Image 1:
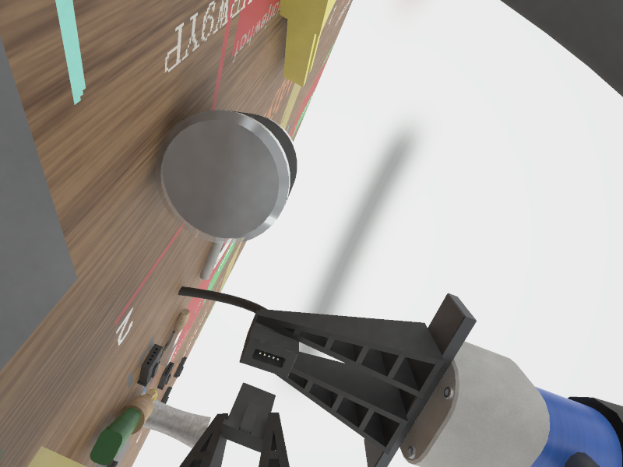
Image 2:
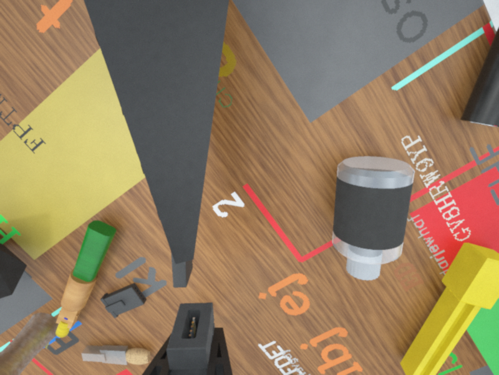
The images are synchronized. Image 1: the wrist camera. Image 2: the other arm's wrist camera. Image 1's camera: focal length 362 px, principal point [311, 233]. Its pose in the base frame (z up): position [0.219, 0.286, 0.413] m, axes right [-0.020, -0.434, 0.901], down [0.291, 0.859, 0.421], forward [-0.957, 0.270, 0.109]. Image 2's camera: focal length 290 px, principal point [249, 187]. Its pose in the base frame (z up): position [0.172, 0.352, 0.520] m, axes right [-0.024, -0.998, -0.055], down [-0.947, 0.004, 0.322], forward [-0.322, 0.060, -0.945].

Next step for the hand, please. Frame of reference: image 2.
Swing the held component's tail end 4 degrees left and 6 degrees towards the camera, pivoting on its leading end. Move the held component 0.08 cm right and 0.19 cm towards the camera. Then slide it straight in.

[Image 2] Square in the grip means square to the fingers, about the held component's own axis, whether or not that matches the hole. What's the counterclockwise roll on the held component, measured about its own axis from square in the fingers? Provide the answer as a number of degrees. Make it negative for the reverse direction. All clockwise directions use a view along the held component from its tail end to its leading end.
-22
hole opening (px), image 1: [268, 358]
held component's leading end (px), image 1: [257, 392]
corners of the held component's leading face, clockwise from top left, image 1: [243, 381], [276, 394], [272, 404], [239, 391]
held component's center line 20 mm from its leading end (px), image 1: [243, 434]
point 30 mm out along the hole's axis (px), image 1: [259, 414]
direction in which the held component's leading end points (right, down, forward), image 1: [0.09, -0.23, 0.97]
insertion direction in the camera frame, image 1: [-0.01, -0.30, 0.95]
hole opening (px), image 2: [191, 323]
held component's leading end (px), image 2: [183, 277]
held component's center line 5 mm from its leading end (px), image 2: [182, 264]
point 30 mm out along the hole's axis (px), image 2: [183, 254]
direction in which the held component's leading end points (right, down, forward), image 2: [-0.01, 0.97, 0.24]
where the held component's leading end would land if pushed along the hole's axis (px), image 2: [188, 320]
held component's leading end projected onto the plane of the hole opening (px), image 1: [264, 359]

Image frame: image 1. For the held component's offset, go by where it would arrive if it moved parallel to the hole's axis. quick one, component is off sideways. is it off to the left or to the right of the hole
to the left

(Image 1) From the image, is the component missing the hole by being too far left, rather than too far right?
Yes

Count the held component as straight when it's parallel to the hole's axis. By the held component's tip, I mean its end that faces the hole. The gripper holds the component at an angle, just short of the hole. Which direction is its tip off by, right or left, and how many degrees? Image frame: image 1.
Right, 6 degrees
